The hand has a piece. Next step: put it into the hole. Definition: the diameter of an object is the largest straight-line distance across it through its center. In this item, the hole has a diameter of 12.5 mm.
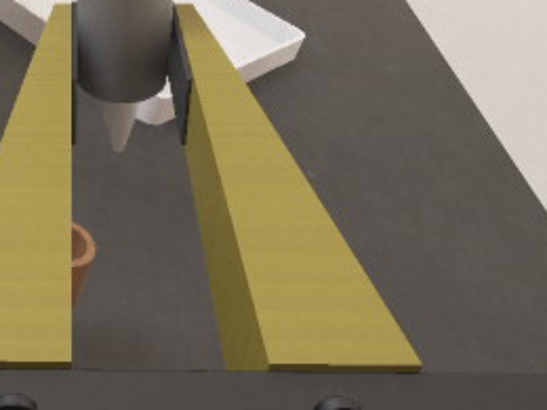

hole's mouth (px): (64, 241)
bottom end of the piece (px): (118, 148)
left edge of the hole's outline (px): (41, 232)
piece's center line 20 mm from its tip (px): (121, 78)
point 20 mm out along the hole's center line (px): (86, 181)
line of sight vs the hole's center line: 49°
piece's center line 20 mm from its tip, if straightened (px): (145, 78)
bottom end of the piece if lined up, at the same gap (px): (100, 144)
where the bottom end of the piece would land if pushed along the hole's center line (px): (81, 245)
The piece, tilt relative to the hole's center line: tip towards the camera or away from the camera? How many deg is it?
8° away
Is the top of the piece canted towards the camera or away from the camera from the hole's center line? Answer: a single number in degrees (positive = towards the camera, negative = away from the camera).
8
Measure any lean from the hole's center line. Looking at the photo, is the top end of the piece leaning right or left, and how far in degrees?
Left, 14°
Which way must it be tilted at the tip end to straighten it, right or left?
left
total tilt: 16°
